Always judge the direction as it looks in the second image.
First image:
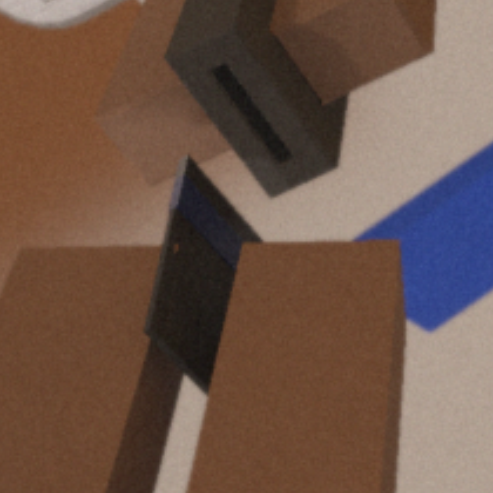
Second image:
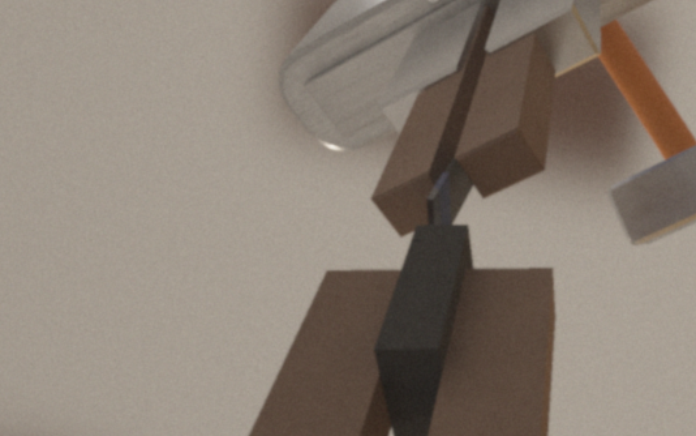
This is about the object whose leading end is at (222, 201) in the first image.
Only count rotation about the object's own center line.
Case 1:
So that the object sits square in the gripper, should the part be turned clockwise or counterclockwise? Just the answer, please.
counterclockwise
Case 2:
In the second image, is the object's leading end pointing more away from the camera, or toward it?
toward
